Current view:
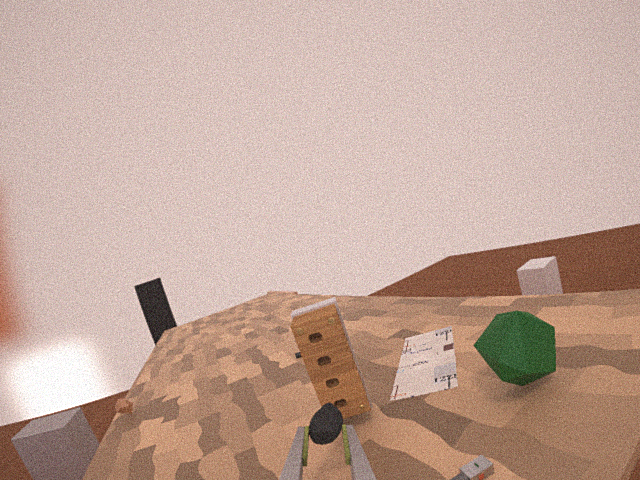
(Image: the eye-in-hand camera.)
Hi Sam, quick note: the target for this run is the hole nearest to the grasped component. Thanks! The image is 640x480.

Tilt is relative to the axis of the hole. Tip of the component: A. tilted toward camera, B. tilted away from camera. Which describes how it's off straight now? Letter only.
A
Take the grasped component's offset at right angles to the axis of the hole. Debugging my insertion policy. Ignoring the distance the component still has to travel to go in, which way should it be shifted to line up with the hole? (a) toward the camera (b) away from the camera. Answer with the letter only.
a
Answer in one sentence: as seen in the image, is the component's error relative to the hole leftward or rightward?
Its error is leftward.
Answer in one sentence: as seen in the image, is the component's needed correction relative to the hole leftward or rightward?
Its needed correction is rightward.
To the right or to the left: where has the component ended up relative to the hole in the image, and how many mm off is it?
To the left, 4 mm
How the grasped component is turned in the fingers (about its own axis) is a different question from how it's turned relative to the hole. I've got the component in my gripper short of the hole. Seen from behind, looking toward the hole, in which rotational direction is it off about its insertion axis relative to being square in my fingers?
Counter-clockwise
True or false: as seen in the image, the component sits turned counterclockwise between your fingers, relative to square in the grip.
True
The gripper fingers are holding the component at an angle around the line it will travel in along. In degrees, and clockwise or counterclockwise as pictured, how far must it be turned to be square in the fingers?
19 degrees, clockwise
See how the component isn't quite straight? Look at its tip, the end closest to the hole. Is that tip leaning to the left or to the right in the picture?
Right
